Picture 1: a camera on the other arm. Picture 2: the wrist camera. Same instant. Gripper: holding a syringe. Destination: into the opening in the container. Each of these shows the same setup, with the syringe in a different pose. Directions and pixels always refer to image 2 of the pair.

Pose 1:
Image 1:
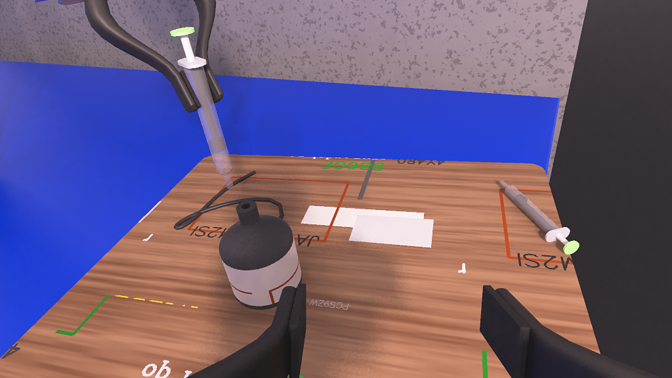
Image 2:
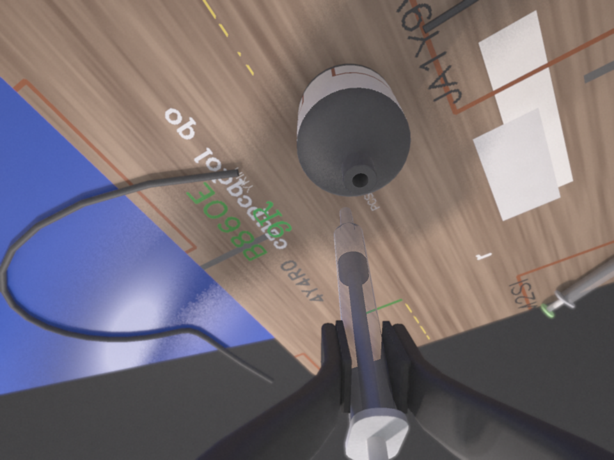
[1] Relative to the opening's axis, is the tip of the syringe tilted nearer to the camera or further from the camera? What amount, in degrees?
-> 0°
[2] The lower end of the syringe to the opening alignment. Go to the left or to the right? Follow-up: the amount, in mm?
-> Right, 7.3 mm
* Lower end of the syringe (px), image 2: [345, 211]
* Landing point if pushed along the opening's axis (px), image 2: [341, 183]
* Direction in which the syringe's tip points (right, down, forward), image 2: [0.00, -0.61, 0.79]
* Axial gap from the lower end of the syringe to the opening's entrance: 19.0 mm

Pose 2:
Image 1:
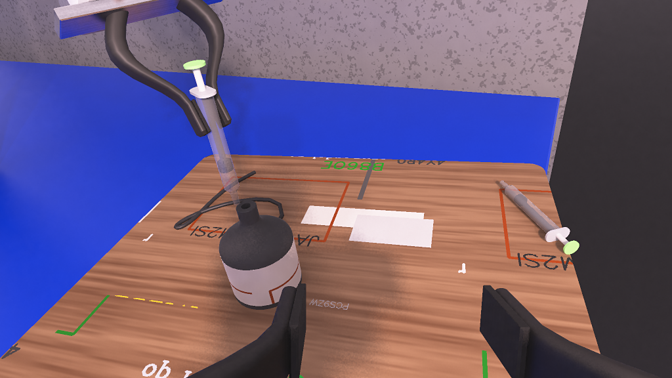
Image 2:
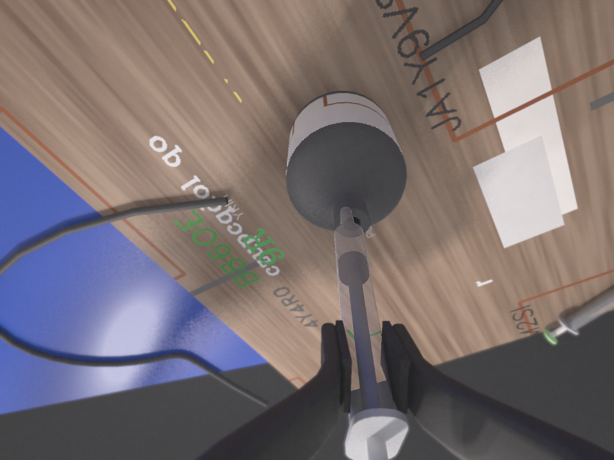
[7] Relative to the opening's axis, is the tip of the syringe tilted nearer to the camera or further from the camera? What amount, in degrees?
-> 0°
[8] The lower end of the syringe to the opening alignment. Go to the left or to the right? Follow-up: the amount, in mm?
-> Right, 1.6 mm
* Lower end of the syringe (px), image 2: [345, 211]
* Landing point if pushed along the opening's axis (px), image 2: [345, 210]
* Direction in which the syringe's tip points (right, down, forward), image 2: [0.01, -0.61, 0.79]
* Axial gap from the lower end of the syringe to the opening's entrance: 0.6 mm

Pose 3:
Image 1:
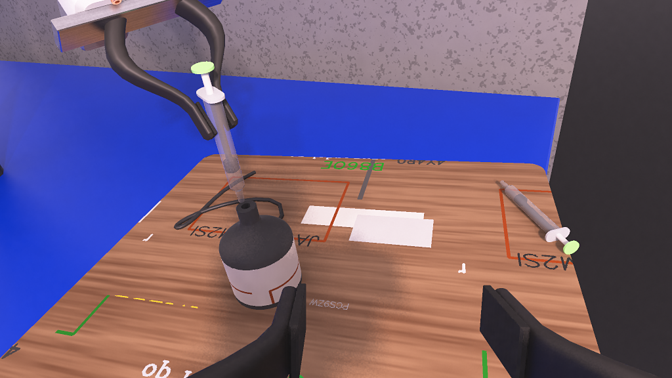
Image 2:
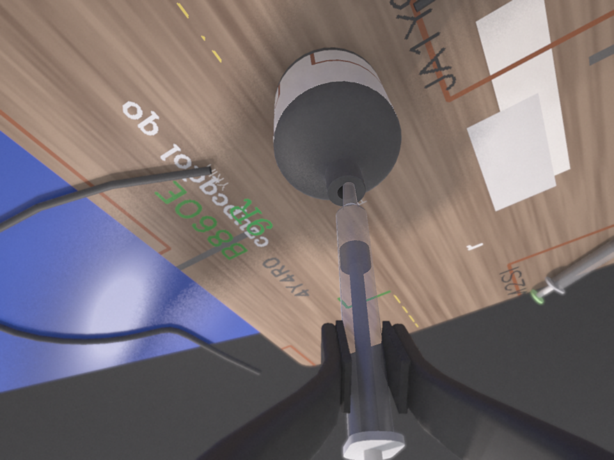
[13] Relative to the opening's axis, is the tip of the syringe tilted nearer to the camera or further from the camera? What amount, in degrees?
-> Nearer, 6°
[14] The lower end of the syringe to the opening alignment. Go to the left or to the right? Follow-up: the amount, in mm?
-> Left, 1.1 mm
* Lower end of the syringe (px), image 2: [348, 186]
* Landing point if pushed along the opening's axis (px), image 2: [347, 182]
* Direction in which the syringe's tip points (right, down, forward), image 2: [0.01, -0.76, 0.65]
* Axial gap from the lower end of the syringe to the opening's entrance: 2.3 mm

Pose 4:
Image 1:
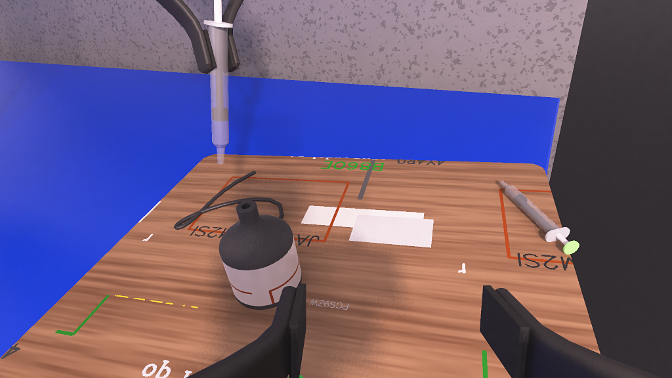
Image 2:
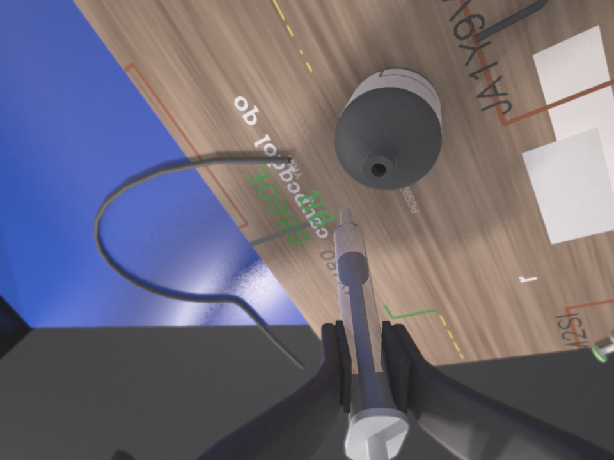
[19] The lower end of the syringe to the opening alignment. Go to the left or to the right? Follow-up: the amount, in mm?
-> Right, 7.4 mm
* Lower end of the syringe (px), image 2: [345, 211]
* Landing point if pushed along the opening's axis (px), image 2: [361, 167]
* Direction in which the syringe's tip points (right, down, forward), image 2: [0.00, -0.61, 0.79]
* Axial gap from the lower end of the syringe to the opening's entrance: 35.9 mm
